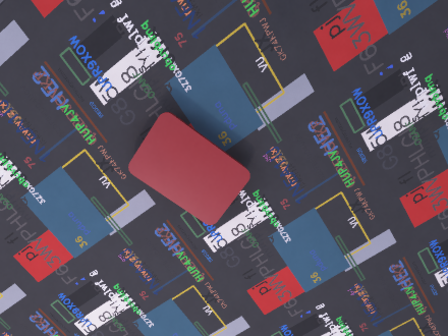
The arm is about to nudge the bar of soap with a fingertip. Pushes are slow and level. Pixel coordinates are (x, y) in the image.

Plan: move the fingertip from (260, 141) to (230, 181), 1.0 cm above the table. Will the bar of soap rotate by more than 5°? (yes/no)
yes
